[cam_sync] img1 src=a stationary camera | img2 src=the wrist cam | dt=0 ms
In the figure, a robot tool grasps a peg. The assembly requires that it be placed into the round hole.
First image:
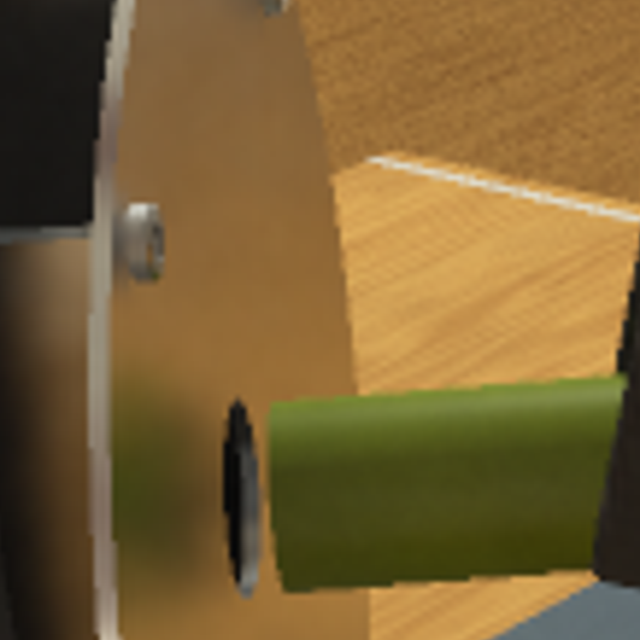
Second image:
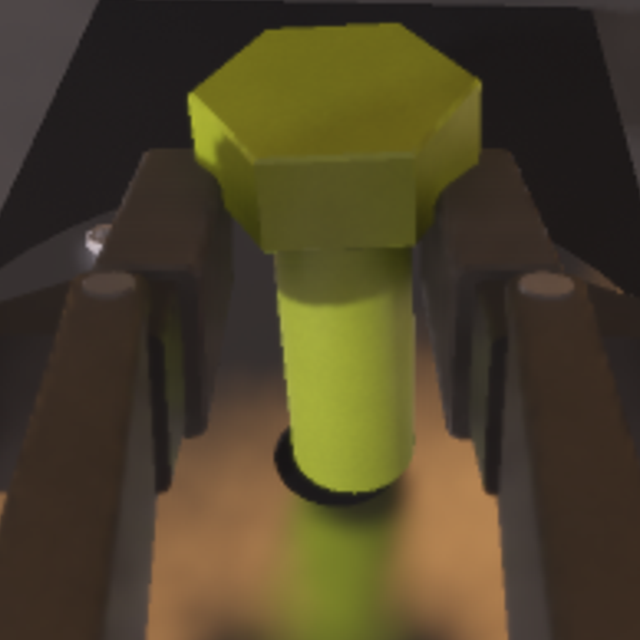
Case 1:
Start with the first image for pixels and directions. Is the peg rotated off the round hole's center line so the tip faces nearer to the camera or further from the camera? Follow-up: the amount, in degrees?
Nearer, 3°
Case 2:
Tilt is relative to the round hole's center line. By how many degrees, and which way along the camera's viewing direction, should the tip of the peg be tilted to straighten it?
3° away from the camera
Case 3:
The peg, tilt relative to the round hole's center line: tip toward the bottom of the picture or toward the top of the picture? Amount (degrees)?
Down, 1°
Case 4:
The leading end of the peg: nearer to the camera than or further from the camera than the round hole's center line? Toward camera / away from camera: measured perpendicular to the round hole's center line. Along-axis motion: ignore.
Nearer
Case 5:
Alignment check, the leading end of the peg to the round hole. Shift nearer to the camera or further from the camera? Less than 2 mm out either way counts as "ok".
Further
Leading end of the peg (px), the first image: (280, 497)
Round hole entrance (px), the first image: (242, 499)
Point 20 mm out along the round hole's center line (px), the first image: (465, 487)
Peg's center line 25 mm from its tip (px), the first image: (563, 475)
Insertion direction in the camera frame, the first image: [-0.99, 0.07, 0.14]
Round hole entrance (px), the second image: (336, 455)
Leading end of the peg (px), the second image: (353, 443)
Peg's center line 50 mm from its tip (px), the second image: (336, 147)
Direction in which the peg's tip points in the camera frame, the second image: [0.07, 0.81, 0.58]
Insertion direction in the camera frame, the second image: [0.02, 0.81, 0.58]
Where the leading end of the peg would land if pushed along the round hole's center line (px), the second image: (353, 462)
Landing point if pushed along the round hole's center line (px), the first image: (237, 499)
